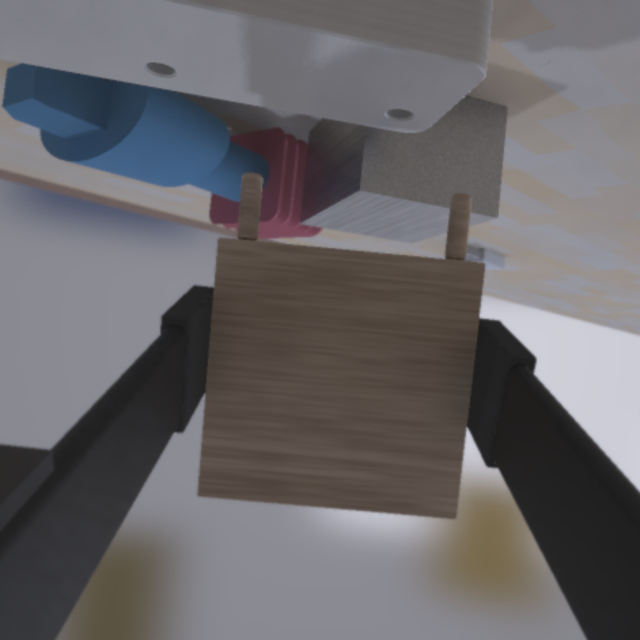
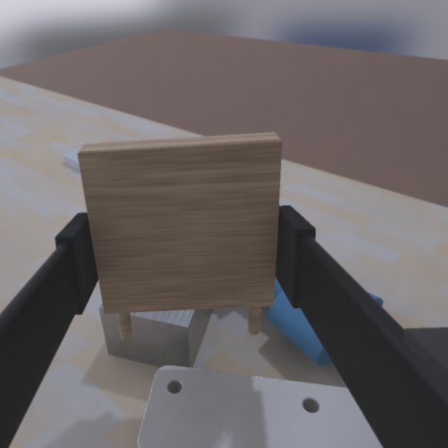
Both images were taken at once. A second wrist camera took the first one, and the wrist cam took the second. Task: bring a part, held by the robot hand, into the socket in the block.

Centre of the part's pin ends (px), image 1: (357,184)
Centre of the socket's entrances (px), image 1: (284,93)
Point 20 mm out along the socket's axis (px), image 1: (273,199)
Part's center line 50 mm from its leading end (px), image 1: (335,412)
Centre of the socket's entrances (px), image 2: (240,395)
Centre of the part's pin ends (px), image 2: (190,334)
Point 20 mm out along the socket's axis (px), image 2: (242,356)
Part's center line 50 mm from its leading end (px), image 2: (182,206)
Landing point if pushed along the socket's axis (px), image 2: (191,354)
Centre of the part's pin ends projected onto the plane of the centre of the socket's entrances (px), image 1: (362,135)
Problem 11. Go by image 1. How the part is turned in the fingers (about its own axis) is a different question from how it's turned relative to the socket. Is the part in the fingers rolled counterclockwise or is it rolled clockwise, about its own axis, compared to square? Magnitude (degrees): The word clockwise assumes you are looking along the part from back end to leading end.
0°
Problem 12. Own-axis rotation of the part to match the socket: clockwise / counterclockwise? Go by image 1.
Clockwise
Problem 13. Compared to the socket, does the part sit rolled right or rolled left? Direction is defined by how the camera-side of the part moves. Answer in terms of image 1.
Left
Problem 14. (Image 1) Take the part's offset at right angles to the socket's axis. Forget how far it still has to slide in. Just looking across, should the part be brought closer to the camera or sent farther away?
closer
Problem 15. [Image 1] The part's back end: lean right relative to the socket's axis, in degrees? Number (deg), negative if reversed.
1
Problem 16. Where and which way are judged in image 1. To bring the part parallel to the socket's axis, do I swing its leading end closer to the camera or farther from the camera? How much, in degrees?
Farther, 7°
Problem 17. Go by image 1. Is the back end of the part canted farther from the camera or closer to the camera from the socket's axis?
Farther
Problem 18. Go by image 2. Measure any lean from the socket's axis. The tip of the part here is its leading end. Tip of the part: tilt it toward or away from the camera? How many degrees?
Away, 7°
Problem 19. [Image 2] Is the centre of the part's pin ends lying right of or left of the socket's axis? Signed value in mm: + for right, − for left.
-17.3
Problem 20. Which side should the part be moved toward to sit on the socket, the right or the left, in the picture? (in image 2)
right
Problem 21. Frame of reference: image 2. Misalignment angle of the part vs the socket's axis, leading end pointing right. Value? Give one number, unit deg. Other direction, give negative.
1
